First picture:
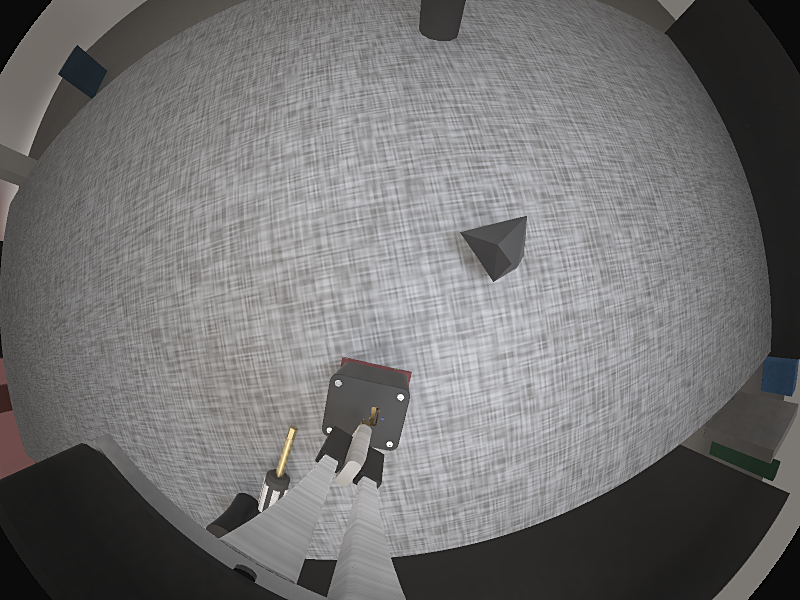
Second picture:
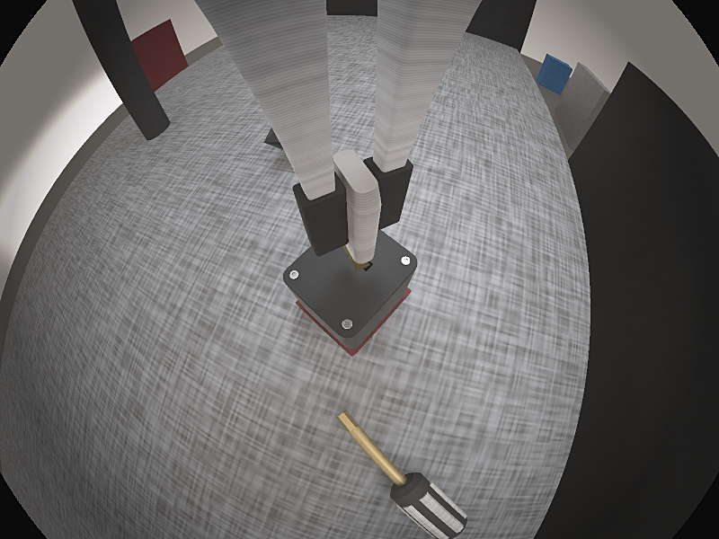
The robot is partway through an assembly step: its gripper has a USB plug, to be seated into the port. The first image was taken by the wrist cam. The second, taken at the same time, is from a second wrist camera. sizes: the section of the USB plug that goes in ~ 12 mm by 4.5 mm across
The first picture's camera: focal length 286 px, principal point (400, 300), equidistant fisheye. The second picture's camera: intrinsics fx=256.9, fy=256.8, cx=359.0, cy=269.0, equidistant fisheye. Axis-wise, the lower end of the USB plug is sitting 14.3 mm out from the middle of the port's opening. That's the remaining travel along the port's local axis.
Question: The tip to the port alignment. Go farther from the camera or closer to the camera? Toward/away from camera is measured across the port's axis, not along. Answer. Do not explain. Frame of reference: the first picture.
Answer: closer
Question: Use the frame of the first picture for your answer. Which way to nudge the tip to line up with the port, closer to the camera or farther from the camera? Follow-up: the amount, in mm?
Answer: closer, 2.9 mm
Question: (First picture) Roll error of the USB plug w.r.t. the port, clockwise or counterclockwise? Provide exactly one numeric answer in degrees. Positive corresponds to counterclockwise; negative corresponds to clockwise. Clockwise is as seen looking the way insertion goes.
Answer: -21
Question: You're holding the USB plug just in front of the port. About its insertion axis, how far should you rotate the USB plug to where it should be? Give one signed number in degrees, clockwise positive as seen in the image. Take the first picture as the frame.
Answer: -21°
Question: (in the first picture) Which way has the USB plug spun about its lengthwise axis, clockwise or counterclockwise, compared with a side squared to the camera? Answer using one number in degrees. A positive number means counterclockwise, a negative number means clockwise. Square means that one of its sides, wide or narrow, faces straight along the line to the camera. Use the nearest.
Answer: -16
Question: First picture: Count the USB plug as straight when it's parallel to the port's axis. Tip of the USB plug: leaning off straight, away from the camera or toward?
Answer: Toward
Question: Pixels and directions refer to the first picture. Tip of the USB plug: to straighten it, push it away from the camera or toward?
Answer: Away
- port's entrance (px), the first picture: (374, 416)
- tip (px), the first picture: (361, 428)
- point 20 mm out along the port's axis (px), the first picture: (371, 430)
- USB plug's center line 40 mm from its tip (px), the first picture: (350, 466)
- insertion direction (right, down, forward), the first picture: [-0.01, 0.03, 1.00]
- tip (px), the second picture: (354, 256)
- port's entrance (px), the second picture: (359, 259)
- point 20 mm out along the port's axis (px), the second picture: (358, 235)
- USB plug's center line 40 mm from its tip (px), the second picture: (354, 185)
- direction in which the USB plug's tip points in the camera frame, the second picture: [-0.01, 0.38, 0.92]
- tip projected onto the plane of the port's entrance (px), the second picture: (355, 271)
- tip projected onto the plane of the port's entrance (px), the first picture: (364, 418)
